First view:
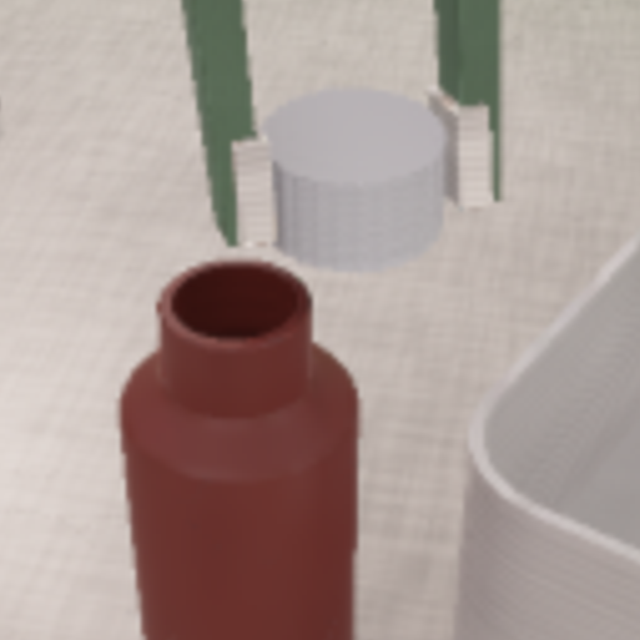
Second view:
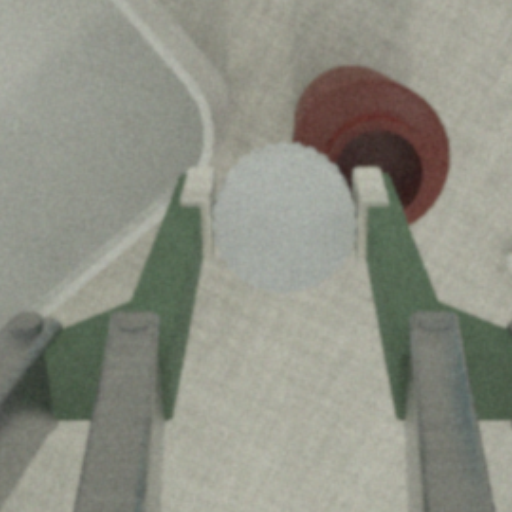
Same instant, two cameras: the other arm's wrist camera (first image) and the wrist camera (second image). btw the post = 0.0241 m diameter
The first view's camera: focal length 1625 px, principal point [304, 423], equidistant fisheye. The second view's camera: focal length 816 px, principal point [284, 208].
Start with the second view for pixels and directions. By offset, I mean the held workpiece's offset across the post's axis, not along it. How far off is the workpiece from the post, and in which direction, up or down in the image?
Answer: 6.1 mm down

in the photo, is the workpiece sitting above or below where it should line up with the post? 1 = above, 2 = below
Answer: 2

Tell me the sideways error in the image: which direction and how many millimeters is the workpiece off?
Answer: Left, 20.8 mm

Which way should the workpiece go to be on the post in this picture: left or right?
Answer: right

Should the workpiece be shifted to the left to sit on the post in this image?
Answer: No
